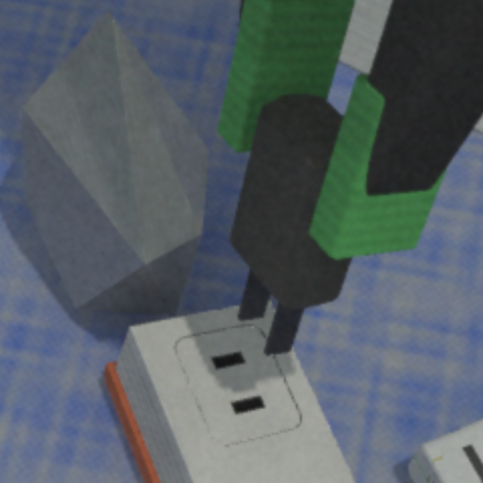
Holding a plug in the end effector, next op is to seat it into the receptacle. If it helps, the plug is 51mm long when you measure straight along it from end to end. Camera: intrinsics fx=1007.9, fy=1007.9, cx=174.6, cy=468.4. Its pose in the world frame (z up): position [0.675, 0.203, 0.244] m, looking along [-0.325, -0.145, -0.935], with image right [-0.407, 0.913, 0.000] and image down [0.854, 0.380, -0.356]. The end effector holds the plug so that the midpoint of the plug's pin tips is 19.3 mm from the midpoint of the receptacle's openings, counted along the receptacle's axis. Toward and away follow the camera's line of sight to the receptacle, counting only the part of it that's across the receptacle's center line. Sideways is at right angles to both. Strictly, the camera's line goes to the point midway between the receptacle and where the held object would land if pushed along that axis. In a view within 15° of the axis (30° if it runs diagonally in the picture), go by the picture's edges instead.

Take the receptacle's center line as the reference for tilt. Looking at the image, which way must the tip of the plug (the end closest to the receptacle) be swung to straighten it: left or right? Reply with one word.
left

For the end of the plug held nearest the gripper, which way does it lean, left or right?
left

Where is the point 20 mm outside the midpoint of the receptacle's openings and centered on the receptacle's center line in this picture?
[263, 337]

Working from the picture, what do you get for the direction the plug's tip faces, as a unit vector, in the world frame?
[0.44, 0.01, -0.90]

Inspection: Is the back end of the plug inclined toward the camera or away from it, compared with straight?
The back end is inclined 16° away from the camera.

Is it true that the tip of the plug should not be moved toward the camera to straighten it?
Yes

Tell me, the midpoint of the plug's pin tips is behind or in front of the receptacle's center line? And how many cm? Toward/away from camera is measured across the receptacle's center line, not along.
0.1 cm behind

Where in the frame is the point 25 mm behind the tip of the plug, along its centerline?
[290, 240]

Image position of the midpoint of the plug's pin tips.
[263, 335]

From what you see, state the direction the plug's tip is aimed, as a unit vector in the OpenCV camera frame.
[-0.17, 0.70, 0.70]

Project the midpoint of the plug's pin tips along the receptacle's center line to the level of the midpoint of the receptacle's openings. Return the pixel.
[238, 379]

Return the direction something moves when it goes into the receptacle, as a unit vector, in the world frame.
[0.17, -0.18, -0.97]

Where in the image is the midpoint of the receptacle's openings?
[238, 382]
